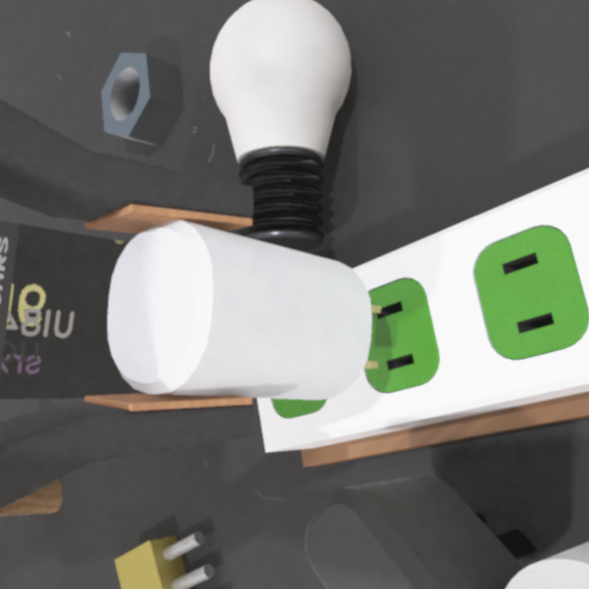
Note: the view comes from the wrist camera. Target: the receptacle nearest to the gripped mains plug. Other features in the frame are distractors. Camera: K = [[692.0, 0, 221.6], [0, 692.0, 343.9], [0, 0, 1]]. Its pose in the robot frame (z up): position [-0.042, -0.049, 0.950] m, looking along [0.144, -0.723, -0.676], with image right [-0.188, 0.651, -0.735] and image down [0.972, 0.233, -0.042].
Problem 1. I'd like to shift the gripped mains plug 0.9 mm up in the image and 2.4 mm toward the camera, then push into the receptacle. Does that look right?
No. Tilt the gripped mains plug's rear end 2° down in the image, pivoting on its tip. Roll it 15° counterclockwise, as seen from its rear end. Then make that move, and guide it straight in.
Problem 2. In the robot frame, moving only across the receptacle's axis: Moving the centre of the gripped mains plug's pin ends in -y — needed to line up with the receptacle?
no
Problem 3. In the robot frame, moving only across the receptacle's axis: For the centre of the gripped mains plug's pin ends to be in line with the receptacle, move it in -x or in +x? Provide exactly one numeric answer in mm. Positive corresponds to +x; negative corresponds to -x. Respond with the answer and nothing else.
-1.2
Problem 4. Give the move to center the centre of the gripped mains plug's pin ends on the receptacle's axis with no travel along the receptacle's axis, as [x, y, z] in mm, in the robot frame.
[-1.2, 2.2, 0.0]
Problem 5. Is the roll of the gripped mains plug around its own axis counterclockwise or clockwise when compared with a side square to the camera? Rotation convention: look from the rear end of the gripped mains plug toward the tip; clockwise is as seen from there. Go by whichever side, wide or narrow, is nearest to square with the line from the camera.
counterclockwise
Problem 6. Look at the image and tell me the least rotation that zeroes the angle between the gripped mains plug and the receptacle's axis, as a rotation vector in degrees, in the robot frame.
[1, 2, 0]
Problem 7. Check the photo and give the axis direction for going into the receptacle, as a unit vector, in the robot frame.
[0.00, 0.00, -1.00]
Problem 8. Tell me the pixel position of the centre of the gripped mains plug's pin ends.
(368, 337)
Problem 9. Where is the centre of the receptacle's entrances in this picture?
(394, 335)
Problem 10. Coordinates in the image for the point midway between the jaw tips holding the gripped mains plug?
(223, 313)
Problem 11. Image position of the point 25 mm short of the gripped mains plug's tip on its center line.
(299, 327)
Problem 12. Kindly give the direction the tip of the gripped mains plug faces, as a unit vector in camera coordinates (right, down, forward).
[0.72, 0.08, 0.69]
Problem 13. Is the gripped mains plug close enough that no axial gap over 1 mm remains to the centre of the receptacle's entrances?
no
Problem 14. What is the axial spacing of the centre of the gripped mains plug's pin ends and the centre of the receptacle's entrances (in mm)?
6.8 mm
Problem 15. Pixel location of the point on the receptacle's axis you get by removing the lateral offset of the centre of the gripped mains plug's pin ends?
(377, 334)
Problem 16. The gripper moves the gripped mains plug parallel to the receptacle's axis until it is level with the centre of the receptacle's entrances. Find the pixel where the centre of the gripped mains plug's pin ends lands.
(385, 338)
